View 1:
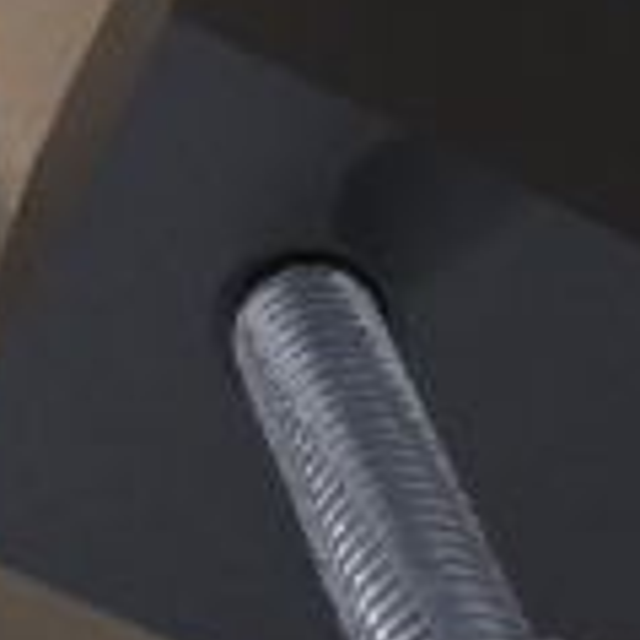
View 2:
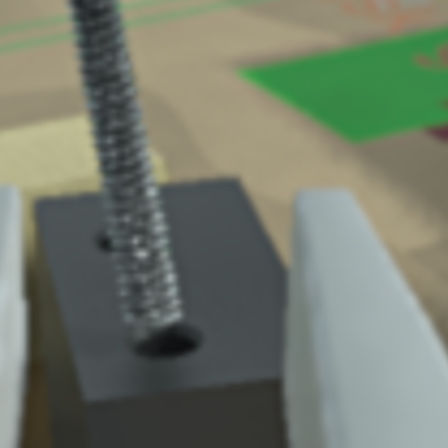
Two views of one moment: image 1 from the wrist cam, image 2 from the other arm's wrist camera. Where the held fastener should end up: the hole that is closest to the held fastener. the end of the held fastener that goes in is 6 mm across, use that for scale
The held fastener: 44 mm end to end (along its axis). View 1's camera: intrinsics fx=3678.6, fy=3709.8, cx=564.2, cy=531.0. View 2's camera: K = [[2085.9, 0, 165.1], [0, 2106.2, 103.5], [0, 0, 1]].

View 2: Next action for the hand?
Tilt the held fastener's rear end 7° right and 11° closer to the camera, pivoting on its tip. Shift the held fastener 1.0 mm right and 0.8 mm farther from the camera. Then slide it straight in.
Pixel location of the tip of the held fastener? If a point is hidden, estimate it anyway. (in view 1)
(304,330)
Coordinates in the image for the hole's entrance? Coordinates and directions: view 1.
(310,330)
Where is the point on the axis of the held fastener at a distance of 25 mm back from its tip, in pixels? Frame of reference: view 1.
(435,630)
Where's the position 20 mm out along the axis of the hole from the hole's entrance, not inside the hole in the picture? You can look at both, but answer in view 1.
(280,561)
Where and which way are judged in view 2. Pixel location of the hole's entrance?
(165,340)
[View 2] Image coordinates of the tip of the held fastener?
(154,320)
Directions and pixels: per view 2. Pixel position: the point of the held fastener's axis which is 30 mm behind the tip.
(98,29)
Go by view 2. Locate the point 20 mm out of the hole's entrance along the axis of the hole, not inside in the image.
(154,156)
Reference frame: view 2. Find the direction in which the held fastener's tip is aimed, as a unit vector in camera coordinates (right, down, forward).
[0.18, 0.97, 0.15]
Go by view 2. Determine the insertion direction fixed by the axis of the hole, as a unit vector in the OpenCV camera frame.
[0.05, 0.94, 0.34]
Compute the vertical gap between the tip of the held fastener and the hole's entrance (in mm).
2.7 mm
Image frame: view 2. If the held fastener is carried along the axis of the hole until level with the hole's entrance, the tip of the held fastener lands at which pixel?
(155,344)
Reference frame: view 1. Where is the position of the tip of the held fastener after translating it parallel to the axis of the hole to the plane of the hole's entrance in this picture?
(308,302)
